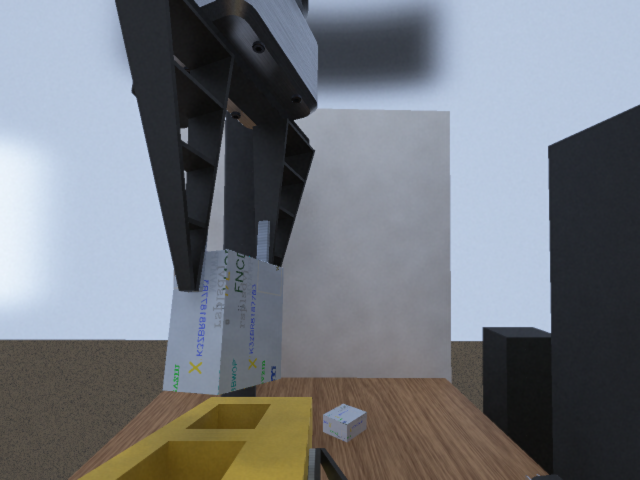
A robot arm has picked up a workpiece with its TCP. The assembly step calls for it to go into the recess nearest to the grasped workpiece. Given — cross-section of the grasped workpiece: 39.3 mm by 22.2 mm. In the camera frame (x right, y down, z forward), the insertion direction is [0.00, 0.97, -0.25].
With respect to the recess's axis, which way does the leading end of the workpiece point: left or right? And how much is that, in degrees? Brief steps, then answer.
Leading end at (227, 384)
30 mm back along its center line: (233, 300)
If it were straight, that would be at (233, 300)
The difference has a component of 0.0 px right
At about 2.66 px/mm, that's 0.0 / 2.66 = 0.0 mm
Its rear end leans asin(0.0 / 30) = 0° that way
Answer: 0°
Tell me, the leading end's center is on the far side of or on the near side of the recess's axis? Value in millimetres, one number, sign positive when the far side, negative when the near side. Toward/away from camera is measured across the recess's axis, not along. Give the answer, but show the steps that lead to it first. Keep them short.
Leading end at (227, 384), recess at (234, 414)
Gap along the axis ≈ 13.4 mm
Pushed straight in, it lands at (225, 424)
Its miss has a component of 9.2 px to the near side
Scale that way ≈ 0.65 px/mm
Offset = 9.2 / 0.65 = 14.2 mm
Answer: -14.2
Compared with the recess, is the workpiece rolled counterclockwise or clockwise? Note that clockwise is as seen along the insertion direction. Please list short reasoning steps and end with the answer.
Across its leading end, its midline runs from (203, 382) to (253, 385)
Matched to the recess, that would run from (197, 384) to (258, 384)
So it's rolled about 22° clockwise
Answer: clockwise
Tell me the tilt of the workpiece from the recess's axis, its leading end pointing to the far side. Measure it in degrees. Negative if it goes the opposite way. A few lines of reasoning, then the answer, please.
If it were straight, the workpiece would be seen about 82° from end-on
It's seen about 82° from end-on
Its rear end leans 82 - 82 = 0°
Answer: 0
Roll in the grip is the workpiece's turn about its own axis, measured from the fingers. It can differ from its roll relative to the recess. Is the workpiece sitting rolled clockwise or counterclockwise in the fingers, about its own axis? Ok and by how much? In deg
0°
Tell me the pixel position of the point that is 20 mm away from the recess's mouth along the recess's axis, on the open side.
(237, 361)
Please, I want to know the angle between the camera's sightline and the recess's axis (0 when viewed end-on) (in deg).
78
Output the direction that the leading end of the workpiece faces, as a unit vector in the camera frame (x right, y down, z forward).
[0.00, 0.97, -0.25]
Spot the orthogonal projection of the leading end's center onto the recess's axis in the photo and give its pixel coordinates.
(236, 378)
